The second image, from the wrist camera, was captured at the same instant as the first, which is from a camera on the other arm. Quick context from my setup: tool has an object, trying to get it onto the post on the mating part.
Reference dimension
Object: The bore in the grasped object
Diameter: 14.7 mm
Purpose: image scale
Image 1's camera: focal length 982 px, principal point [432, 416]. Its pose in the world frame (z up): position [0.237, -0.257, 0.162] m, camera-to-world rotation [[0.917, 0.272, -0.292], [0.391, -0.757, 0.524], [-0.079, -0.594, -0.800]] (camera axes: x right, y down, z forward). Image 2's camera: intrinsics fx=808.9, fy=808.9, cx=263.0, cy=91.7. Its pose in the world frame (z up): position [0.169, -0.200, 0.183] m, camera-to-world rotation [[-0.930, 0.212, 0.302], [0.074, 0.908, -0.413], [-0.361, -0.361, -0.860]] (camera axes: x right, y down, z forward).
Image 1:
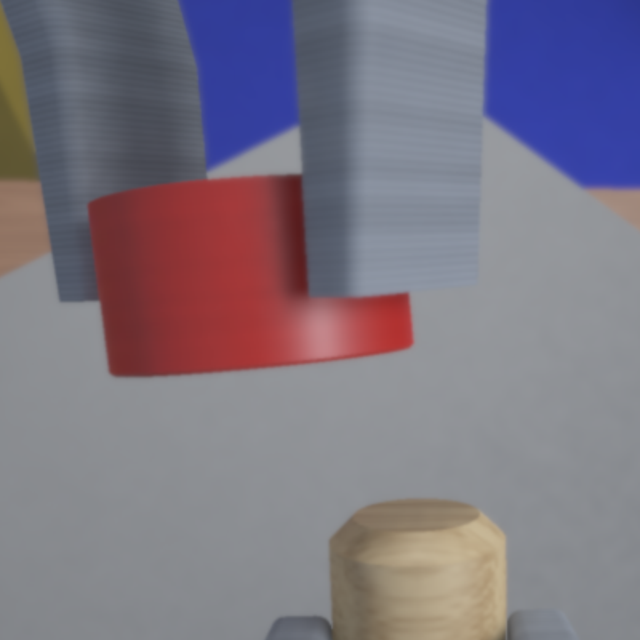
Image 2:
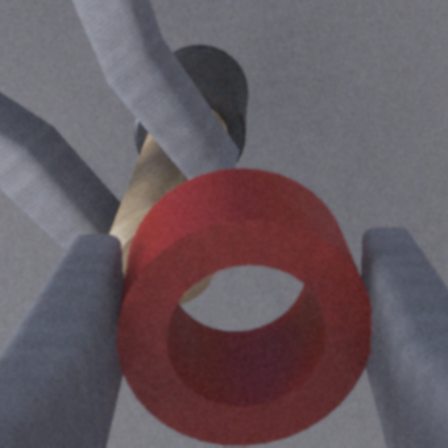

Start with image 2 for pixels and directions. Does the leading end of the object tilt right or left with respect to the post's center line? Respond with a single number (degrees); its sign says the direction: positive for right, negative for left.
-5
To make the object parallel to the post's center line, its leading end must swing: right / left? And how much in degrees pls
5° right
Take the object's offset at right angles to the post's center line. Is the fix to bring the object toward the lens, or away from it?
Away from the lens, 7 mm.
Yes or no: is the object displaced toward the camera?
Yes
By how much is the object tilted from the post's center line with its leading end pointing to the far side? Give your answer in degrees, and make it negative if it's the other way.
1
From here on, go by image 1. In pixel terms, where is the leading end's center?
[265, 360]
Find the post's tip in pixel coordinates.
[416, 514]
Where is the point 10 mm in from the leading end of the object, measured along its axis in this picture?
[251, 232]
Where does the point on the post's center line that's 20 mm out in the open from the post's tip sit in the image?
[410, 258]
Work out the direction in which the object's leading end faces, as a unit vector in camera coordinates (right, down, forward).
[0.09, 0.99, 0.12]
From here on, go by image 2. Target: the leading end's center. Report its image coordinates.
[238, 270]
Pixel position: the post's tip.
[159, 265]
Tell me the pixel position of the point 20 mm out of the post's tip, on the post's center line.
[136, 363]
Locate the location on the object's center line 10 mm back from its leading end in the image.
[245, 322]
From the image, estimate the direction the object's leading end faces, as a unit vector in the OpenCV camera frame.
[-0.09, -0.28, 0.96]
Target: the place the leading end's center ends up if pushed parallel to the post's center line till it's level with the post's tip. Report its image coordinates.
[240, 220]
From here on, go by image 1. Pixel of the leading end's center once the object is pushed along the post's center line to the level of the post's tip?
[273, 513]
